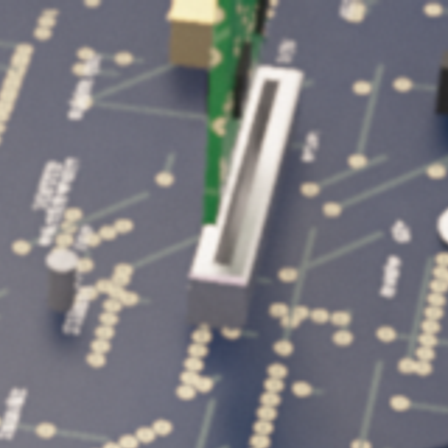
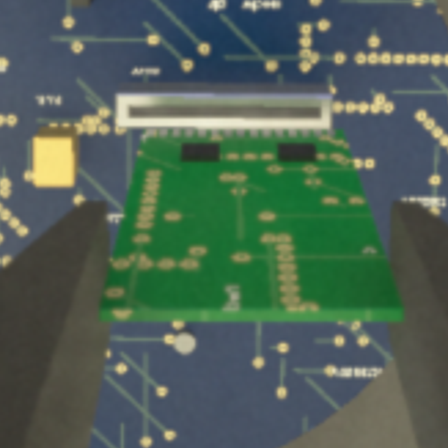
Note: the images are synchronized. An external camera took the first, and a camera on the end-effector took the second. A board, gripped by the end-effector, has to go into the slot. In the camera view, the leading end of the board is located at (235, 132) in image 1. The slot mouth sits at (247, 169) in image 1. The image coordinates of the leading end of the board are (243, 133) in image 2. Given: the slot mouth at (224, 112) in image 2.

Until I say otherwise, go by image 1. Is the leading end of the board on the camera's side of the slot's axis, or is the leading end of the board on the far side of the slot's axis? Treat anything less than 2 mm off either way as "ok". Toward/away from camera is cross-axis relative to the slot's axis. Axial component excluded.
camera's side
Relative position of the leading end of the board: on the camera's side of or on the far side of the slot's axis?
camera's side
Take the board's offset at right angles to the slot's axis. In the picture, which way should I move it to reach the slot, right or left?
right
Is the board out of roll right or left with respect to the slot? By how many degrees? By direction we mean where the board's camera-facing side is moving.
right, 1°
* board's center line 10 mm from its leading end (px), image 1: (240, 55)
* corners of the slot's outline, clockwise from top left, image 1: (262, 76), (282, 79), (230, 267), (210, 264)
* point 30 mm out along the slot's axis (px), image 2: (223, 178)
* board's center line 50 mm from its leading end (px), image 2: (249, 277)
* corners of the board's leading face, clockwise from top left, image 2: (144, 128), (342, 128), (342, 138), (144, 138)
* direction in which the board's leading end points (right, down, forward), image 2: [0.00, -0.16, 0.99]
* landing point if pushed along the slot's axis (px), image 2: (242, 119)
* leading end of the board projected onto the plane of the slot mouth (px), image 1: (231, 185)
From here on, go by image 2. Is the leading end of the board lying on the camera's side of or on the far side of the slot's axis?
far side
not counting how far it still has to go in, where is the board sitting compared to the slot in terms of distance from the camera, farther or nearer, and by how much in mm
farther, 1.2 mm
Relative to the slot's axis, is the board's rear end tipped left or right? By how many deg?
0°
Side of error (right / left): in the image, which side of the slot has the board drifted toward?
Right
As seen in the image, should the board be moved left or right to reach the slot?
Left
